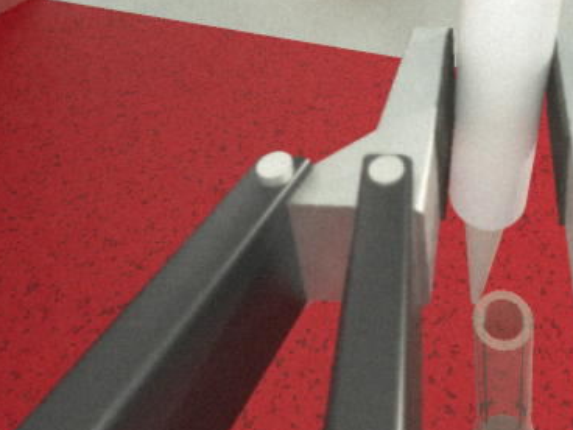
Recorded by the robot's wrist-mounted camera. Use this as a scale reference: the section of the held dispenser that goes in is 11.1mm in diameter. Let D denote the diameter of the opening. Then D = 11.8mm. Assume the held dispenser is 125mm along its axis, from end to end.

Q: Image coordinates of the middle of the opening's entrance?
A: (503, 319)
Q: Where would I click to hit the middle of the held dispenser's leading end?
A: (475, 299)
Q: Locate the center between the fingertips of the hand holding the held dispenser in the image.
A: (500, 68)
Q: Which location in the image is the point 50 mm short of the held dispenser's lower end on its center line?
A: (488, 186)
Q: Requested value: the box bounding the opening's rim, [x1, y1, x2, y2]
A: [482, 299, 524, 340]
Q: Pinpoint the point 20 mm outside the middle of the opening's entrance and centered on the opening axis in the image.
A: (502, 269)
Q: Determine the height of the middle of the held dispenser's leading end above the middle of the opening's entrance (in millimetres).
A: 14.6 mm
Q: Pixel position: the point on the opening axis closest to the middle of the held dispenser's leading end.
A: (502, 283)
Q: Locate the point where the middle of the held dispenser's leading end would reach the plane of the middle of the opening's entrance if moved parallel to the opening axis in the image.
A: (476, 335)
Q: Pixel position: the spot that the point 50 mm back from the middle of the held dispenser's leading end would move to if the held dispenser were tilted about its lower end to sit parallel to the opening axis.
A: (470, 154)
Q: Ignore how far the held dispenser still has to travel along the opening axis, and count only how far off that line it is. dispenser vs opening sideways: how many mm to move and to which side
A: 7.4 mm, right
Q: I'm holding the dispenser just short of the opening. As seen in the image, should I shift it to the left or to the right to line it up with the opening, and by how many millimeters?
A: To the right, 7.4 mm
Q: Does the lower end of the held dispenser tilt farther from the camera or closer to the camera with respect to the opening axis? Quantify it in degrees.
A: farther, 10°
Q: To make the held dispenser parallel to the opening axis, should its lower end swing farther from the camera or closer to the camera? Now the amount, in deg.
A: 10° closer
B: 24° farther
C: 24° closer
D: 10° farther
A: A
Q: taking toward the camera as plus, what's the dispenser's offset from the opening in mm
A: +4.7 mm
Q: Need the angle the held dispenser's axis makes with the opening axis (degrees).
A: 11°
